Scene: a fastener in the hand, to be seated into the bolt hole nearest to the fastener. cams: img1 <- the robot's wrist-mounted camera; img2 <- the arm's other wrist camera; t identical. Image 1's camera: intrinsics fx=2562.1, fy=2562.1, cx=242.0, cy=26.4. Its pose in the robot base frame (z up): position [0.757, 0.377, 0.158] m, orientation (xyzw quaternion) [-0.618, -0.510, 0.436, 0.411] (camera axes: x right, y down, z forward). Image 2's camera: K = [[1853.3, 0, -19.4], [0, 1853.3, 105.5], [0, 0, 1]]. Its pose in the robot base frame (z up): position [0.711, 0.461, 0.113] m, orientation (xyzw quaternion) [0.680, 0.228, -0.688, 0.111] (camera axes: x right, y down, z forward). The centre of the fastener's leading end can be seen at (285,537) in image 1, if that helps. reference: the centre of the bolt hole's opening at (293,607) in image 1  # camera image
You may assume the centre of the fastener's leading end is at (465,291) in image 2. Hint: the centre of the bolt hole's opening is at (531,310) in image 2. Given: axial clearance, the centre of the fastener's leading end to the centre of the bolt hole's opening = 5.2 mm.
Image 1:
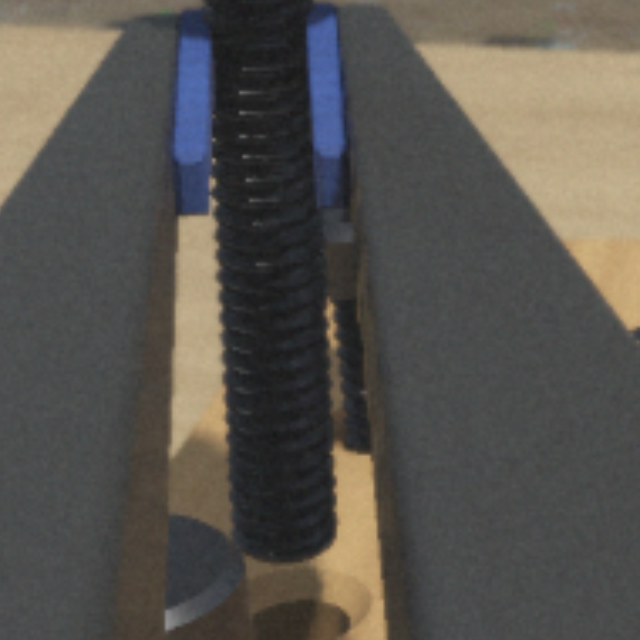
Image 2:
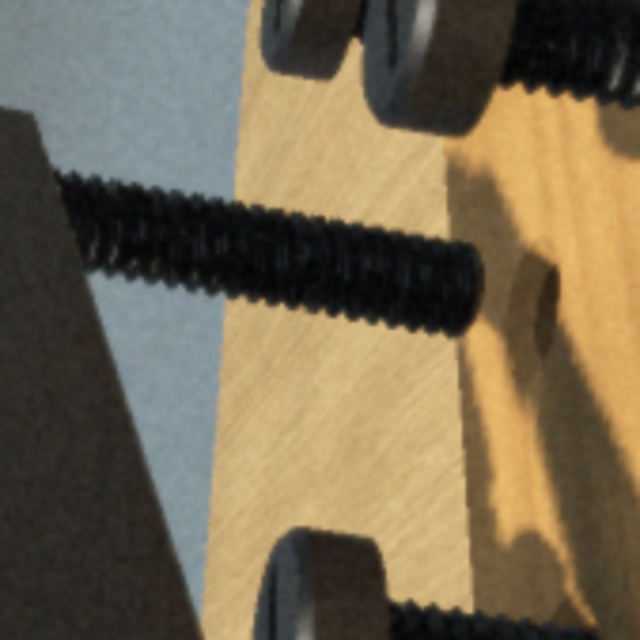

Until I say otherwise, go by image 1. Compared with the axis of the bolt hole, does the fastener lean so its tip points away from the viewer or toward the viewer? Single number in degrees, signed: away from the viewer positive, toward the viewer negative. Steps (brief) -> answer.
Tip at (285,537)
30 mm back along its center line: (265,163)
If it were straight, that would be at (236,155)
The difference has a component of 10.4 px toward the viewer
At about 4.77 px/mm, that's 10.4 / 4.77 = 2.2 mm
Its back end leans asin(2.2 / 30) = 4° that way, so its tip points away from the viewer
Answer: 4

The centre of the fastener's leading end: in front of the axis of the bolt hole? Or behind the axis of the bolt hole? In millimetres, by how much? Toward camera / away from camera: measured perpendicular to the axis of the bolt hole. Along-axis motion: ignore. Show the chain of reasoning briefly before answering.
Image 1: tip at (285,537), bolt hole at (293,607)
Image 2: tip at (465,291), bolt hole at (531,310)
Let g be the gap along the axis, d the offset away from image 1's camera, and s the offset to the right in image 1
s ≈ 0.1 mm
In image 1 it looks 5.0 mm out along the axis: 0.87 g + 0.49 d = 5.0
In image 2 it looks -0.6 mm across the axis (down is positive): -0.57 d - 0.82 s = -0.6
Solving: g = 5.2 mm, d = 0.9 mm
Answer: 0.9 mm behind

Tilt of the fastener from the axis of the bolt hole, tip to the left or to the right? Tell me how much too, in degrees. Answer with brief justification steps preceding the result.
Tip at (285,537)
30 mm back along its center line: (265,163)
If it were straight, that would be at (236,155)
The difference has a component of 28.4 px to the right
At about 14.32 px/mm, that's 28.4 / 14.32 = 2.0 mm
Its back end leans asin(2.0 / 30) = 4° that way, so its tip points to the left
Answer: 4° left

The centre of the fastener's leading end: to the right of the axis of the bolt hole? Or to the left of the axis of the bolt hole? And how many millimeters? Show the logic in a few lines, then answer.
Tip at (285,537), bolt hole at (293,607)
Gap along the axis ≈ 5.2 mm
Pushed straight in, it lands at (293,600)
Its miss has a component of 1.1 px to the right
Scale that way ≈ 13.53 px/mm
Offset = 1.1 / 13.53 = 0.1 mm
Answer: 0.1 mm right

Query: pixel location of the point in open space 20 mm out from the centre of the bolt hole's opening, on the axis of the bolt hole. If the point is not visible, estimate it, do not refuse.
(261,359)

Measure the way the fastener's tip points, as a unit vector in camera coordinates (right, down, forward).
[0.05, 0.94, 0.35]

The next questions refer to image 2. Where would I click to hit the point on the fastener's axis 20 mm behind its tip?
(220,247)

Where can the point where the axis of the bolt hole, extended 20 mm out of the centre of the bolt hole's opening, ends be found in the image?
(280,269)

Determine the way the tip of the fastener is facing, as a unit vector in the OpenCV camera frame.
[0.98, 0.18, 0.12]

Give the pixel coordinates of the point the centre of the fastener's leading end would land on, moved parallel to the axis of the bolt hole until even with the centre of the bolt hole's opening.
(529,302)
